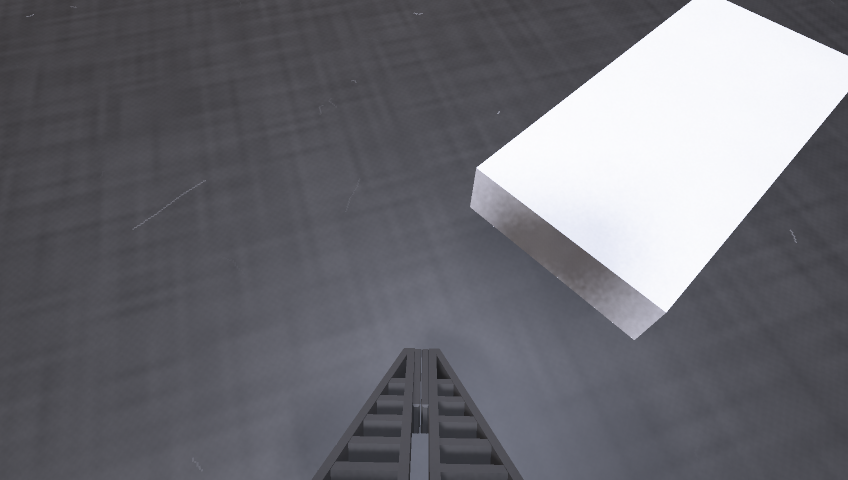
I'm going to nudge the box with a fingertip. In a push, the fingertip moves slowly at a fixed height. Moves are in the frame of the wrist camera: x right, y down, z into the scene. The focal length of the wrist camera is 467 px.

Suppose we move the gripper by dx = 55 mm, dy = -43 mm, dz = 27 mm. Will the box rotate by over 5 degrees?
No.

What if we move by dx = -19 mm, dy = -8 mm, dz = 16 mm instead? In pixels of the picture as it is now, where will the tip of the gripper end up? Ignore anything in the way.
(354, 316)
